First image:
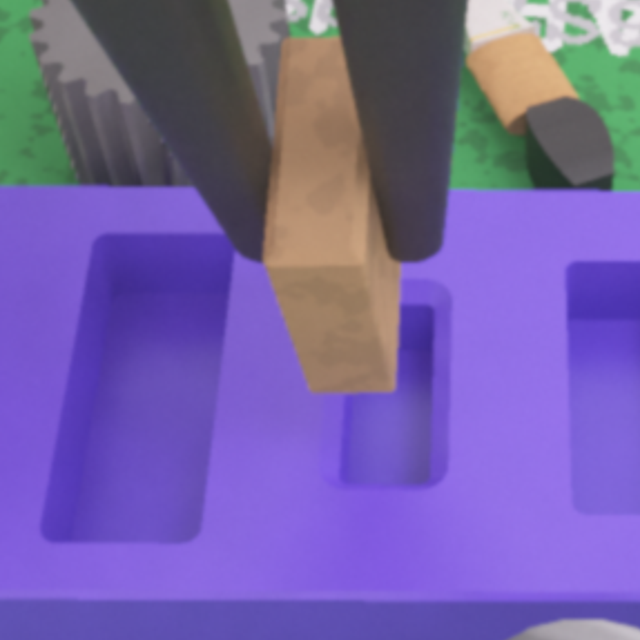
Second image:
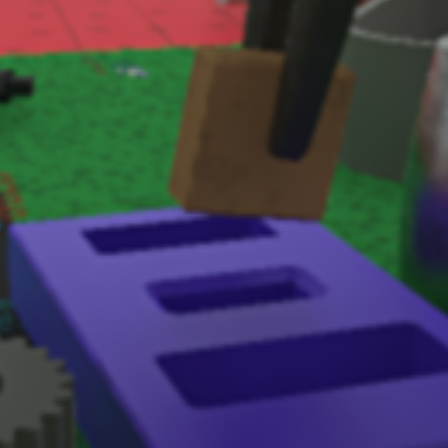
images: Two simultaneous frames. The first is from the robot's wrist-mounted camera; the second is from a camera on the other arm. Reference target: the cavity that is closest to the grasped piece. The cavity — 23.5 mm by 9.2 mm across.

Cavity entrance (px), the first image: (387, 379)
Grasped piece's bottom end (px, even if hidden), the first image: (359, 293)
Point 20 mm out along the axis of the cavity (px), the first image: (375, 247)
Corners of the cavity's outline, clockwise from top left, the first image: (349, 292), (434, 292), (429, 474), (336, 473)
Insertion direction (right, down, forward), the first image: [-0.02, 0.51, 0.86]
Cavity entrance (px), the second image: (236, 289)
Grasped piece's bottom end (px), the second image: (243, 210)
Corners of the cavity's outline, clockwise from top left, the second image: (154, 286), (293, 269), (320, 291), (174, 310)
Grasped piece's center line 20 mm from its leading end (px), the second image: (271, 81)
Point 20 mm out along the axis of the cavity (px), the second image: (240, 164)
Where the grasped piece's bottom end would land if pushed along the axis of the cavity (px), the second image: (241, 294)
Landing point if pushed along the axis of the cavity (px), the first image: (368, 379)
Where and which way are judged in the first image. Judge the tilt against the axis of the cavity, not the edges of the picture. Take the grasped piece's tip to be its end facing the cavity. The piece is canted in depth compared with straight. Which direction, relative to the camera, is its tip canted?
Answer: Away from the camera
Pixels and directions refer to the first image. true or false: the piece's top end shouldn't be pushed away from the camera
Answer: false
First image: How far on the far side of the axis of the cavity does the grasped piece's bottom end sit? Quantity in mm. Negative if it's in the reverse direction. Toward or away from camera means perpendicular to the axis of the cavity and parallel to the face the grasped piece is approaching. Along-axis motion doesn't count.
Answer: 0
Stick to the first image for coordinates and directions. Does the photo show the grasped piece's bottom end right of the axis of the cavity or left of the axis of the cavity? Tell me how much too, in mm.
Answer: Left, 2 mm
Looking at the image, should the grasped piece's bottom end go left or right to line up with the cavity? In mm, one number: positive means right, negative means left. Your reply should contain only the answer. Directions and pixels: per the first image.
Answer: 2
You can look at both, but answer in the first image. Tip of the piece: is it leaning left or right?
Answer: Right.
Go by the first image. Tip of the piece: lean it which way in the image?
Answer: Left
